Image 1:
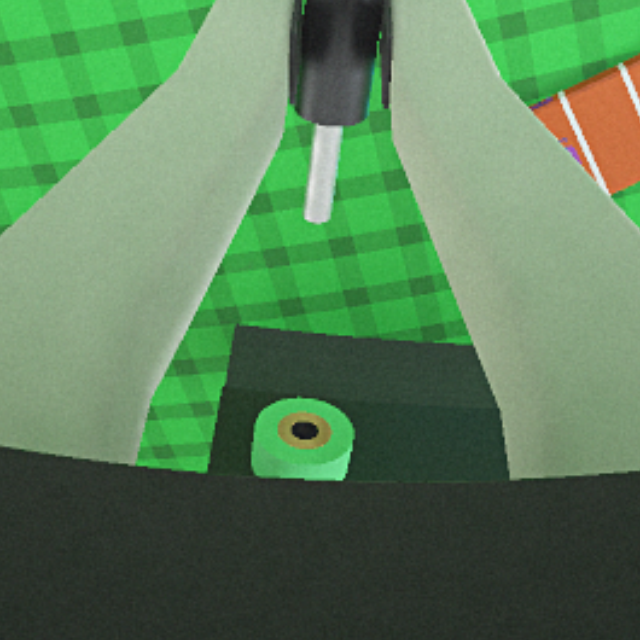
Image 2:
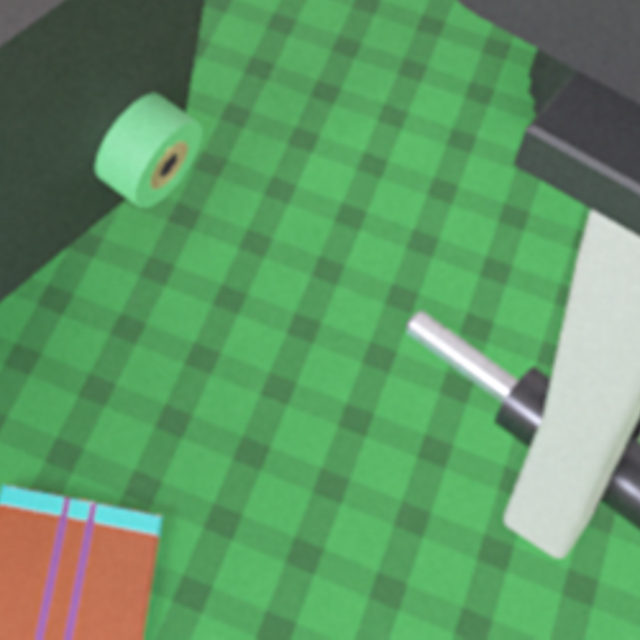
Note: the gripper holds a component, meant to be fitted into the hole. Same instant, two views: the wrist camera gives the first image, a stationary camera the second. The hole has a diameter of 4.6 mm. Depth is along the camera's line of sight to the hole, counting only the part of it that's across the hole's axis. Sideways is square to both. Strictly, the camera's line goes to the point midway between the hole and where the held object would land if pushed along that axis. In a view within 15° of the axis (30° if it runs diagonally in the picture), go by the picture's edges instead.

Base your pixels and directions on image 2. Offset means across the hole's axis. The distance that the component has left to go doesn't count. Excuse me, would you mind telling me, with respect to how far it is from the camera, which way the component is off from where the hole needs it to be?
Too far from the camera

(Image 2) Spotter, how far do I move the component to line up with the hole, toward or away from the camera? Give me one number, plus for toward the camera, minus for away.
+1.4 mm

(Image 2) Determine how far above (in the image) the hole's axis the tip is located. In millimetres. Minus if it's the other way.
2.8

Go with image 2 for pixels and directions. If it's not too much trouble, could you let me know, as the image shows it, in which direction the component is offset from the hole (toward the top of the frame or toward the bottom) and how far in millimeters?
Toward the top of the frame, 2.8 mm

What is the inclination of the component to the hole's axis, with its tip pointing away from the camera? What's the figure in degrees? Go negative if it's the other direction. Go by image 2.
0.0
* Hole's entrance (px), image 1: (304, 430)
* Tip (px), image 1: (316, 218)
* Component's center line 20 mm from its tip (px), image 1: (332, 95)
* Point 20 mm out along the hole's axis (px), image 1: (318, 344)
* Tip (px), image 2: (412, 320)
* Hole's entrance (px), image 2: (169, 165)
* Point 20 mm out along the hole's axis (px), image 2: (268, 238)
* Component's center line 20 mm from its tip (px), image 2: (526, 403)
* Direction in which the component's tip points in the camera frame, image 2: [-0.73, -0.50, 0.45]
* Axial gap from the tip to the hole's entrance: 44.5 mm
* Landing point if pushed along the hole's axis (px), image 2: (181, 152)
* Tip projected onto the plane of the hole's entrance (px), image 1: (285, 430)

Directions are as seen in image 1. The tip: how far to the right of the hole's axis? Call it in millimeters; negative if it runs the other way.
-3.0

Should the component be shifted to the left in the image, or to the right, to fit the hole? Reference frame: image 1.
It should be shifted to the right.
